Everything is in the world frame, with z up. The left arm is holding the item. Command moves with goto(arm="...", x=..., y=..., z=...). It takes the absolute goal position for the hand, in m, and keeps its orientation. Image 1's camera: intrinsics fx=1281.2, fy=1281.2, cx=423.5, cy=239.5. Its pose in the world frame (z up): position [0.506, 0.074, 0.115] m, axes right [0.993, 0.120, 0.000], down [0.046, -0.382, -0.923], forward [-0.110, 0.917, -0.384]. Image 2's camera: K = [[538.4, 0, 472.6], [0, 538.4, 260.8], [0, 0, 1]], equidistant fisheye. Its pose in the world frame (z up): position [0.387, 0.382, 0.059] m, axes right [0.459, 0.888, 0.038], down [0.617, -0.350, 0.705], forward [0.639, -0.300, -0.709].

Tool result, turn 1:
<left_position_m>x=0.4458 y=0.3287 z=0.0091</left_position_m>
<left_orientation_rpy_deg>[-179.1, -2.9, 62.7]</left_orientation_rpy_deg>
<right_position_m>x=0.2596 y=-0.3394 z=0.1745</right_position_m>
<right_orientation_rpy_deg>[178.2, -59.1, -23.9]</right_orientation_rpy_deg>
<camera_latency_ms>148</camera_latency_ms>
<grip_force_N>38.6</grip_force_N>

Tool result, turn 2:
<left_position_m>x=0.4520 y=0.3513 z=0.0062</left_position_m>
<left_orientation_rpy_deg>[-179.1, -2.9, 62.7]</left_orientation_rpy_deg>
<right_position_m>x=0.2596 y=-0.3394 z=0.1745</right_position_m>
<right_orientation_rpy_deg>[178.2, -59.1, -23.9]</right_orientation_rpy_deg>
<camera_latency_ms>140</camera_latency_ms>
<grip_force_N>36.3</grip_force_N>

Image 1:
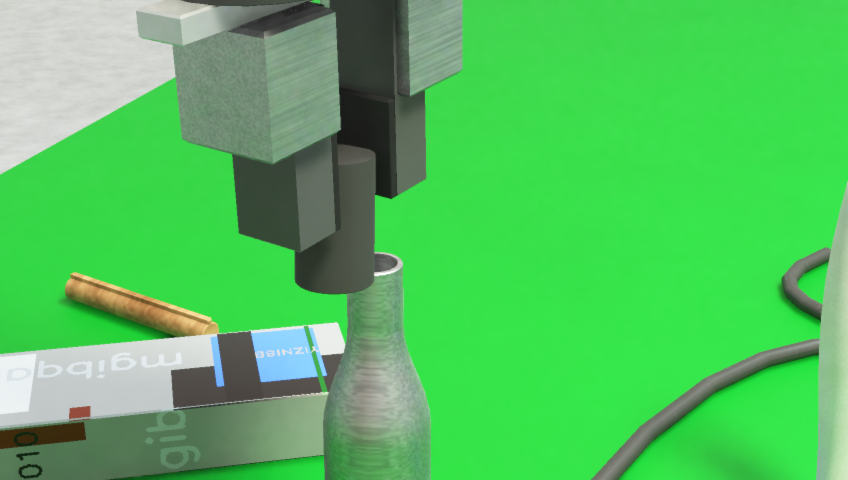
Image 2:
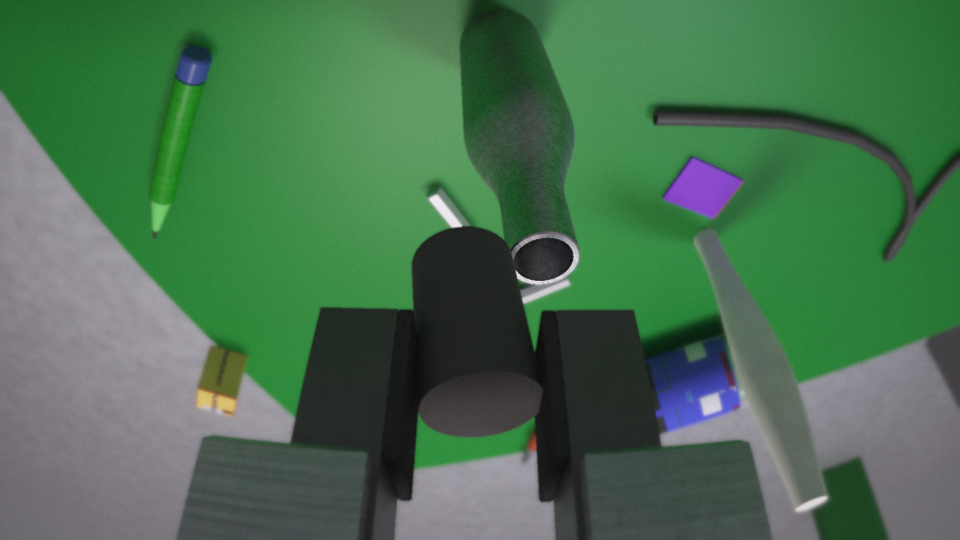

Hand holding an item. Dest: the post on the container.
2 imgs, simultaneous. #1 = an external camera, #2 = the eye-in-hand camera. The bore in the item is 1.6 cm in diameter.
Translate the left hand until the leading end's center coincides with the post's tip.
goto(arm="left", x=0.4595, y=0.3650, z=0.0053)
